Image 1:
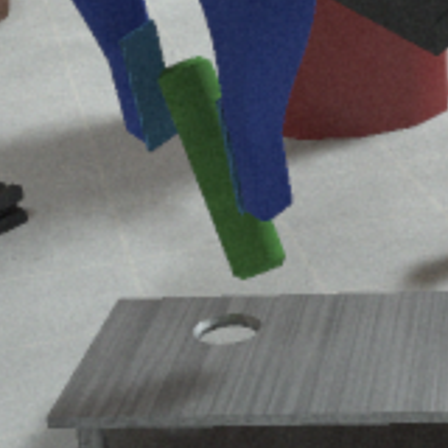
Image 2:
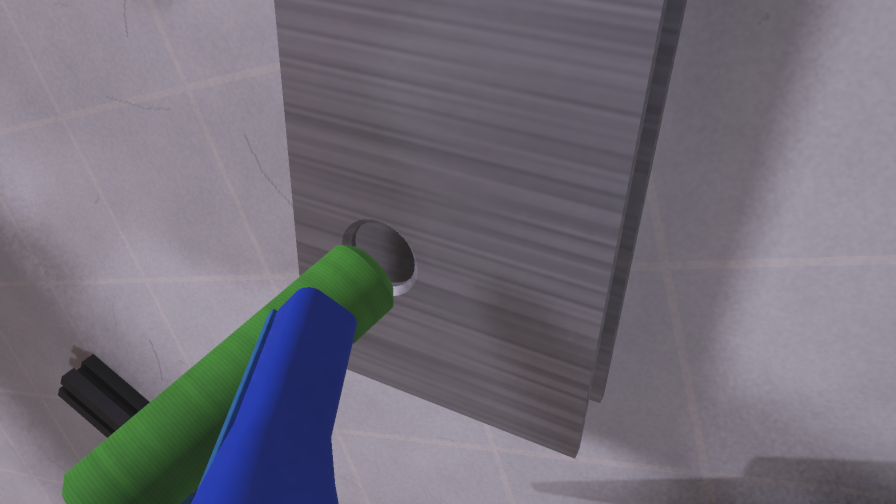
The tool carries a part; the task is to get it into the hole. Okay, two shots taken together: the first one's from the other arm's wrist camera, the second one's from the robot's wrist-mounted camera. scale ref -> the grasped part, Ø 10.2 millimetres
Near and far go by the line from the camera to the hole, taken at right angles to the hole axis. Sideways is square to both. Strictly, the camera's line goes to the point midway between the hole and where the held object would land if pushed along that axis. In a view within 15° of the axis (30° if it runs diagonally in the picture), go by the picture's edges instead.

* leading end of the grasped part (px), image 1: [262, 272]
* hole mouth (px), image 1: [227, 328]
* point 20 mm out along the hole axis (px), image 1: [215, 230]
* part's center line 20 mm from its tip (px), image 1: [222, 168]
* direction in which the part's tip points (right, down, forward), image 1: [0.35, 0.93, 0.08]
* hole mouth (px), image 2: [378, 258]
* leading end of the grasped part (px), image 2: [371, 270]
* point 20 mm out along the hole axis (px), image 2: [298, 335]
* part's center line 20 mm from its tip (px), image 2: [242, 384]
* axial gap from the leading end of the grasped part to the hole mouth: 15 mm
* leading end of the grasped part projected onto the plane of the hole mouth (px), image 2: [427, 216]
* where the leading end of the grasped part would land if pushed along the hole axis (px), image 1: [270, 346]
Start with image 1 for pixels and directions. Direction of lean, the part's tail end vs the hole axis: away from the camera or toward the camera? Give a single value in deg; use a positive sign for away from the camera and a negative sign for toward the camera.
21.7
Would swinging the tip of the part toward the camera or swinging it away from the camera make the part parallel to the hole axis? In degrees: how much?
21.7° away
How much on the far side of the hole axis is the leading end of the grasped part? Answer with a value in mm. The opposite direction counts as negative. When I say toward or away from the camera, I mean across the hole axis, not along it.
-10
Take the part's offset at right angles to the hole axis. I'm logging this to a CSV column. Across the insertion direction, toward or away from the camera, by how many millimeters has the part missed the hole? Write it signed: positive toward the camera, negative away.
10
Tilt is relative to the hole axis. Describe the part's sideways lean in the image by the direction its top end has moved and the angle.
Left, 14.4°
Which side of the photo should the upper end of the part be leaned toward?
The right.
